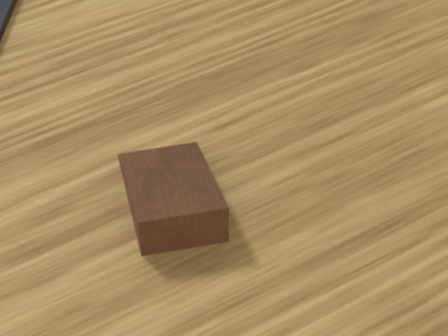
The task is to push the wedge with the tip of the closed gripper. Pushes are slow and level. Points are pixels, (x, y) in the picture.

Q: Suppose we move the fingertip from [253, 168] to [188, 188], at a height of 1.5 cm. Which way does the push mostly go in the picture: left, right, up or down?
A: left

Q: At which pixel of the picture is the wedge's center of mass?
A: [173, 199]

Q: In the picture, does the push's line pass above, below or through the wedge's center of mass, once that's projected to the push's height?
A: Through it

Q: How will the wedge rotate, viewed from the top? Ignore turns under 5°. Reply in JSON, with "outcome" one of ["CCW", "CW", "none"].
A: {"outcome": "none"}
